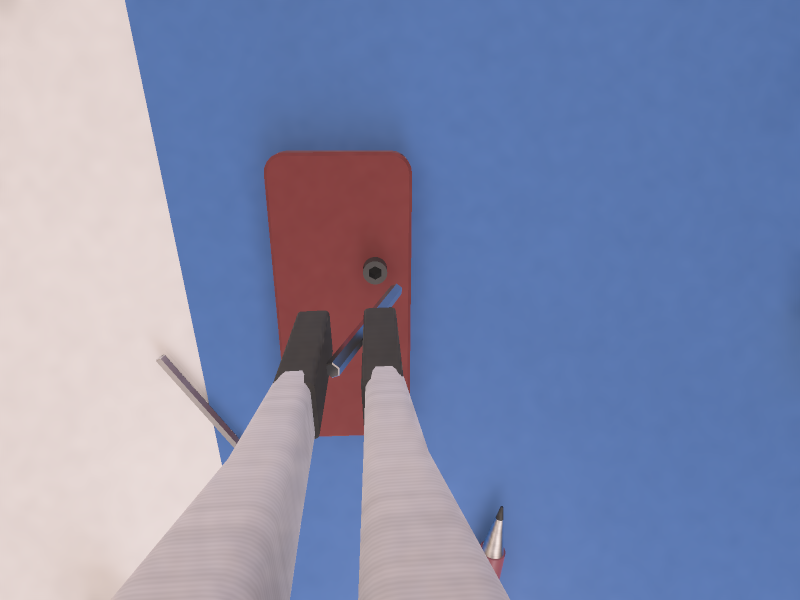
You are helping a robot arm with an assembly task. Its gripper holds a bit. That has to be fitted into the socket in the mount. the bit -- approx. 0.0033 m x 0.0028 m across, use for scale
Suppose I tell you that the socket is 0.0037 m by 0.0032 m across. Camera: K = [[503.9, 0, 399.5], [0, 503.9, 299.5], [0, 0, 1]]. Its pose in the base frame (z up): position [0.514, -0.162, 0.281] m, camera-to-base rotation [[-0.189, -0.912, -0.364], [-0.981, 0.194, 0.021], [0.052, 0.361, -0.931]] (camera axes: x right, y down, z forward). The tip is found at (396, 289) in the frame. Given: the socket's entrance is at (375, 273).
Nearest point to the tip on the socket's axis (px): (375, 283)
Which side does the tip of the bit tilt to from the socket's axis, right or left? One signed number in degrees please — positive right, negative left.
20
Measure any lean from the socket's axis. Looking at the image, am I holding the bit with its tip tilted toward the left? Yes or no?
No
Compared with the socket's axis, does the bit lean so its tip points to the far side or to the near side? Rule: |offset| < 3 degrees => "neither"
neither
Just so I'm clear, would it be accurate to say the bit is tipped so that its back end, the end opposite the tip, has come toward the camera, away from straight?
No
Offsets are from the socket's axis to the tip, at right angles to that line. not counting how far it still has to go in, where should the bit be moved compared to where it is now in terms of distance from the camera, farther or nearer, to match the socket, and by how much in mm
nearer, 1.9 mm
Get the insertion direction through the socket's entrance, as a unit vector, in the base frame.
[0.00, 0.00, -1.00]
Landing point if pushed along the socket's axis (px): (395, 278)
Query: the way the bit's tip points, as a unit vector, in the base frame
[-0.02, -0.34, -0.94]
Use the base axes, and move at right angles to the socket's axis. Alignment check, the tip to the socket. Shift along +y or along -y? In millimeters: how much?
+y, 4.8 mm
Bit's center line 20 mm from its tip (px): (368, 324)
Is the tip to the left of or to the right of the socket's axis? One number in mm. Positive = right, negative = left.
5.1
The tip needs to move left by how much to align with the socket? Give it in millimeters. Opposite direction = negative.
5.1
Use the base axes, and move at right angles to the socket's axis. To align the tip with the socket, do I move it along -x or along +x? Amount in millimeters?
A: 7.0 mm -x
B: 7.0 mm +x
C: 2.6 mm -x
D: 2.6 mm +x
D
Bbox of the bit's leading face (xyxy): [390, 283, 402, 295]
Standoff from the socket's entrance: 8.3 mm
